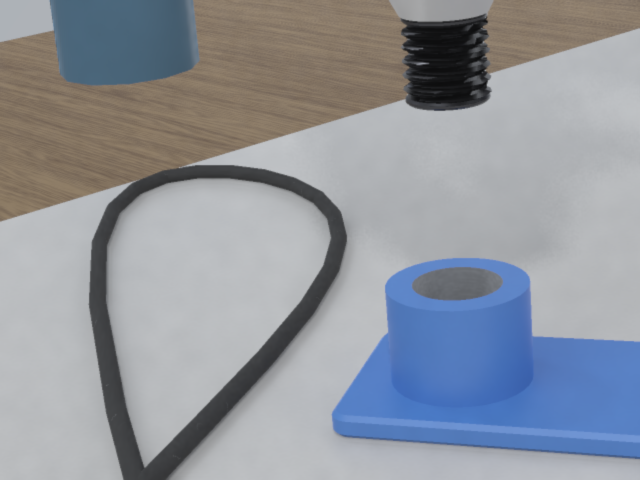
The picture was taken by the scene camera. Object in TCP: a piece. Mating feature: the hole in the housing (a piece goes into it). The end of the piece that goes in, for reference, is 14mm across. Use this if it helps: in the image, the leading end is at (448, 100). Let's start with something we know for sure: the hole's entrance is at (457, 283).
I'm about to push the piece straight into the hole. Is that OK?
Yes. It's lined up and straight, so push it straight in.
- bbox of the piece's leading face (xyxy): [405, 90, 490, 111]
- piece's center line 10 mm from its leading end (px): (444, 37)
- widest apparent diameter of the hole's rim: 91 px
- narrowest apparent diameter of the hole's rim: 33 px
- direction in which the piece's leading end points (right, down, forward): [0.08, 0.94, 0.33]
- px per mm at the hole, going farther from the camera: 2.2
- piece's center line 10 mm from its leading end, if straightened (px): (444, 37)
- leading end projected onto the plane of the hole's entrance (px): (457, 283)
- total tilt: 0°
